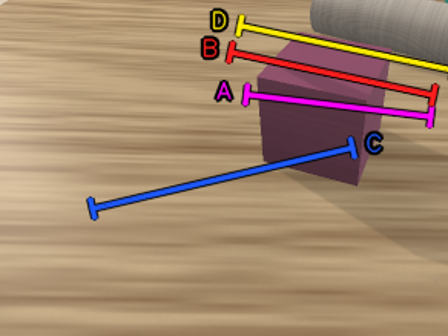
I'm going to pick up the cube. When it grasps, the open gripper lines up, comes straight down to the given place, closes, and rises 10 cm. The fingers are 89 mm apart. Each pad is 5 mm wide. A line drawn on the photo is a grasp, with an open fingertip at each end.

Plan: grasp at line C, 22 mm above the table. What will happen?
A finger hits the cube on the way in.
